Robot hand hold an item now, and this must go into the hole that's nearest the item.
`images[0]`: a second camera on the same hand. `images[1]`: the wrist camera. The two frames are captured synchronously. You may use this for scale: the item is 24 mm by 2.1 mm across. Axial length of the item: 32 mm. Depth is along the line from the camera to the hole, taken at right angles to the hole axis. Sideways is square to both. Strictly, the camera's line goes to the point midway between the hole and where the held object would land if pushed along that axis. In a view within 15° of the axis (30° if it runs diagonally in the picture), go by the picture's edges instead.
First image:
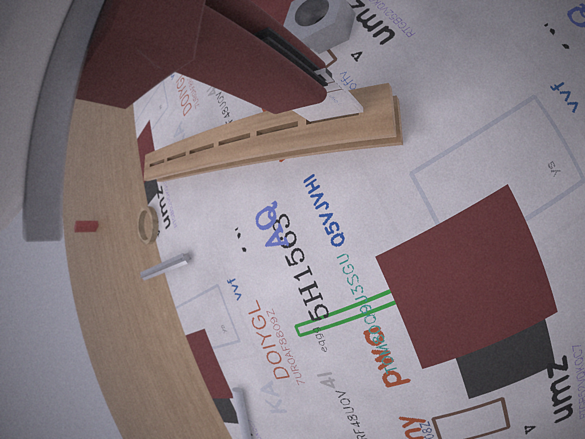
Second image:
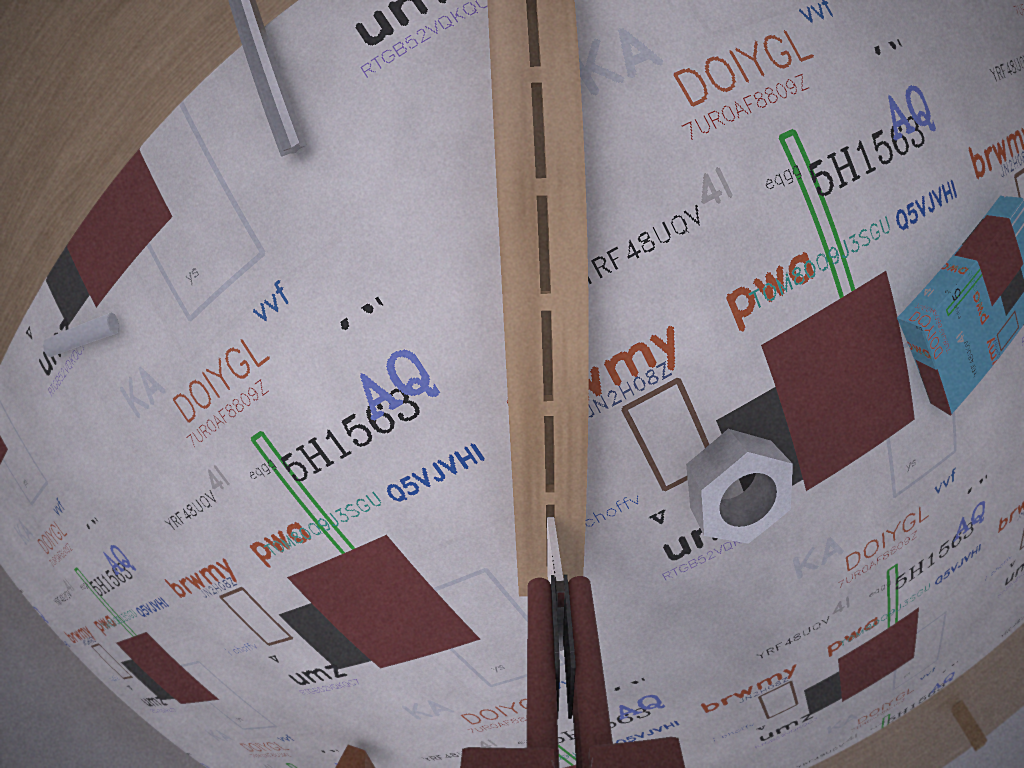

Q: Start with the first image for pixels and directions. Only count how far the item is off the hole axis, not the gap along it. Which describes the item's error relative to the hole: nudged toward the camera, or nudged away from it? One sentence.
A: It's nudged toward the camera.
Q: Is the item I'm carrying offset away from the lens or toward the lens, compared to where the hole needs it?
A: It's offset toward the lens.
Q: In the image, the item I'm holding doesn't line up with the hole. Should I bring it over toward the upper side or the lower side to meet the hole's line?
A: lower
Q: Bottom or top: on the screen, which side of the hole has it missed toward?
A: top
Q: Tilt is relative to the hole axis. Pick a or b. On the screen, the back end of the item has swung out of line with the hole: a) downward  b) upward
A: b
